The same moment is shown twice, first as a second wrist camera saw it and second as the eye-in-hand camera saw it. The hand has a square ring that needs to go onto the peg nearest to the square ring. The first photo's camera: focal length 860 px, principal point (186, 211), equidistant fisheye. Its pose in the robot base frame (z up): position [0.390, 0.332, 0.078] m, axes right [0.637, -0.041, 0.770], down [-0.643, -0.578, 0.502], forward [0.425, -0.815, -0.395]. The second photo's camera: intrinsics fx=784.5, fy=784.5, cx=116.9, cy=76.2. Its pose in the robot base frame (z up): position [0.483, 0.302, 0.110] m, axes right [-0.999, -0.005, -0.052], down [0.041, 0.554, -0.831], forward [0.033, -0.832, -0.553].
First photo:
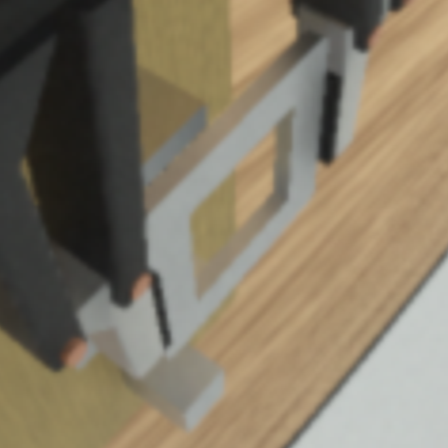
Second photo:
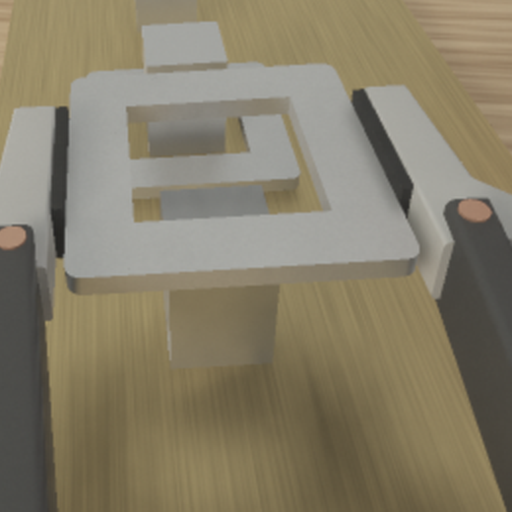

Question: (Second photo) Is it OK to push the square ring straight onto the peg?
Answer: Yes. It's lined up and straight, so guide it straight on.
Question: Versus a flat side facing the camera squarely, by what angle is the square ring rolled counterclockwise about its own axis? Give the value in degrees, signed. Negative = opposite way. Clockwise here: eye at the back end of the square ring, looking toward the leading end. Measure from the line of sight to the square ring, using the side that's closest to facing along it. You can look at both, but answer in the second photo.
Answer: 9
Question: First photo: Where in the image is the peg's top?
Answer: (177, 165)
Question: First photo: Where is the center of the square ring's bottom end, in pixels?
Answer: (227, 197)
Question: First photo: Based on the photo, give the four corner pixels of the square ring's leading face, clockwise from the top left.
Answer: (120, 211), (311, 23), (299, 187), (152, 351)
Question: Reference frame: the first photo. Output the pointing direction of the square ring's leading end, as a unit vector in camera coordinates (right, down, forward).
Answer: [-0.77, -0.50, 0.39]
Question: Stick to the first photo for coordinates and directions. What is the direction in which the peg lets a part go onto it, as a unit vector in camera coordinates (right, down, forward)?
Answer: [-0.77, -0.50, 0.39]
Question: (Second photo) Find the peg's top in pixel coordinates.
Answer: (217, 223)
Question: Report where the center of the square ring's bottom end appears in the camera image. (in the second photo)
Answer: (218, 171)
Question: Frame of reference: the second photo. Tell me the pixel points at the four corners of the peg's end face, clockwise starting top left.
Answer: (159, 190), (261, 184), (282, 260), (168, 267)
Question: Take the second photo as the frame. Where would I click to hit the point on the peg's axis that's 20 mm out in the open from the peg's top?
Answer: (219, 142)
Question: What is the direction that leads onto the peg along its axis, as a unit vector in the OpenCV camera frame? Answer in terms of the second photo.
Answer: [0.05, 0.83, 0.55]
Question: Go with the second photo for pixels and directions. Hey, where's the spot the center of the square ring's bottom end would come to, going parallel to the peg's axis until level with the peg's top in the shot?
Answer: (217, 223)
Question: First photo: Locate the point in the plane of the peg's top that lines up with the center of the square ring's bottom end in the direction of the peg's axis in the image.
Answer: (177, 165)
